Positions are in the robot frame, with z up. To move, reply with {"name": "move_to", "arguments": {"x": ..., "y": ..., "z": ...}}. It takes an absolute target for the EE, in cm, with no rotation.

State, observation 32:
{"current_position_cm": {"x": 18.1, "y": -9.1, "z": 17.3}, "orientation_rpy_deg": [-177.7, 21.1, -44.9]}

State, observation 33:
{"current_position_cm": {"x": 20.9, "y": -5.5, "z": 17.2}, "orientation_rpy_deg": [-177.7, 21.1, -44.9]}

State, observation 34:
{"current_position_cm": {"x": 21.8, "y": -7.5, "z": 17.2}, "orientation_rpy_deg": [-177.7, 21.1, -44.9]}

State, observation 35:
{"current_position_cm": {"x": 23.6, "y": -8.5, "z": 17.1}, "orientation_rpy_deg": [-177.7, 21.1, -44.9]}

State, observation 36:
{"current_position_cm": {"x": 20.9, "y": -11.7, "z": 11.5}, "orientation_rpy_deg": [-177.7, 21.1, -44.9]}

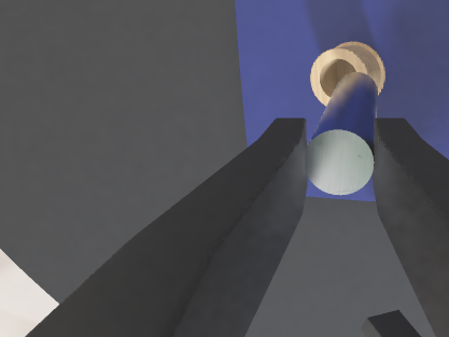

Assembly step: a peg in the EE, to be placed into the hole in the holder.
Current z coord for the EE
11.5 cm
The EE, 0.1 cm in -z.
{"name": "move_to", "arguments": {"x": 20.9, "y": -11.7, "z": 11.4}}
